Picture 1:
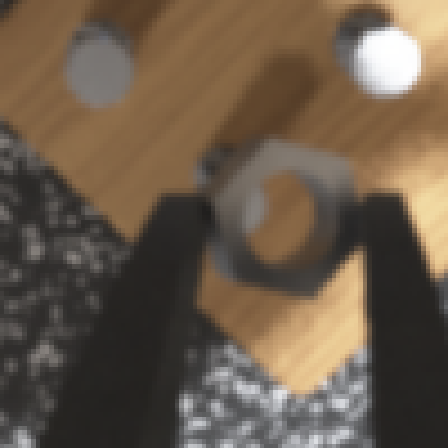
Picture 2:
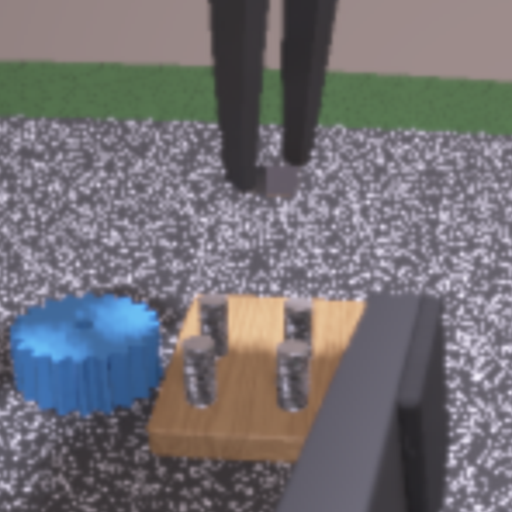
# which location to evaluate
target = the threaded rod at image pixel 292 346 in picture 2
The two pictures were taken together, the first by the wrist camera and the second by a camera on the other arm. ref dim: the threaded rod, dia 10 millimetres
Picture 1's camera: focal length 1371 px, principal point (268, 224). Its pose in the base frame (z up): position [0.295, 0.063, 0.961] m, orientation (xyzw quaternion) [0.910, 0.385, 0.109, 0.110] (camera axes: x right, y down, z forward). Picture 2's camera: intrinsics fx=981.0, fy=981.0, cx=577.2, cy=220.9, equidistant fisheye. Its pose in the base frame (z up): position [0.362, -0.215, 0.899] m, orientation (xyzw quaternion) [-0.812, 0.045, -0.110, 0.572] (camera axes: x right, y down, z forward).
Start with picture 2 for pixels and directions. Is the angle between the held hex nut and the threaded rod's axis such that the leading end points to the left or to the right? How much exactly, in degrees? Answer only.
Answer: 1 deg left

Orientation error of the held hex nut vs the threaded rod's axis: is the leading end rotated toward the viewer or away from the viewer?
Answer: Toward

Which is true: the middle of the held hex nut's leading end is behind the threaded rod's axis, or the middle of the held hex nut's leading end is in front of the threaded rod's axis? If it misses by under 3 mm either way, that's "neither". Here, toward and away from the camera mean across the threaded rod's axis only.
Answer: Behind

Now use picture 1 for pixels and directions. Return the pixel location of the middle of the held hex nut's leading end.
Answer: (268, 214)

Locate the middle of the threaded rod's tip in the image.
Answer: (234, 206)

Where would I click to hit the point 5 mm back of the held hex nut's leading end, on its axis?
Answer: (282, 217)

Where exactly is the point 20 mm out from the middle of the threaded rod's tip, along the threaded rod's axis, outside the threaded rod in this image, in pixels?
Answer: (248, 247)

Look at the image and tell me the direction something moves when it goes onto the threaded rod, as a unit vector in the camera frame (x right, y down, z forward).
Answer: [-0.11, -0.28, 0.95]

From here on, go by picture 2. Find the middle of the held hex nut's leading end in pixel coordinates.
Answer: (268, 195)

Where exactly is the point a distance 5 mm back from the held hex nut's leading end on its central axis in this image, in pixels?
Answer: (269, 177)

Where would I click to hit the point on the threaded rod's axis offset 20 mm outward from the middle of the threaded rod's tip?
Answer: (293, 283)

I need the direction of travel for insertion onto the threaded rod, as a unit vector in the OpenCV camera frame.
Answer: [-0.13, 0.94, 0.32]

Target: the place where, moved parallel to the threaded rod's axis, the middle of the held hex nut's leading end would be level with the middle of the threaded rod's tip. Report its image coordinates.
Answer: (267, 333)

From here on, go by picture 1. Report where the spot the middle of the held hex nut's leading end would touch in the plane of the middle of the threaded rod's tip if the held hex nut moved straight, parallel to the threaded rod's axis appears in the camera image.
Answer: (235, 131)

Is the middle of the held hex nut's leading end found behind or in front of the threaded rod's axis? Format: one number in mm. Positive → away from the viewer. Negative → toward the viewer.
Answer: -10.5

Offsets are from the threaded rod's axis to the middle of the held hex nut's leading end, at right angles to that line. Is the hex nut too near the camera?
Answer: Yes

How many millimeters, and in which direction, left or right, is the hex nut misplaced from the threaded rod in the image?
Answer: 3.8 mm, right
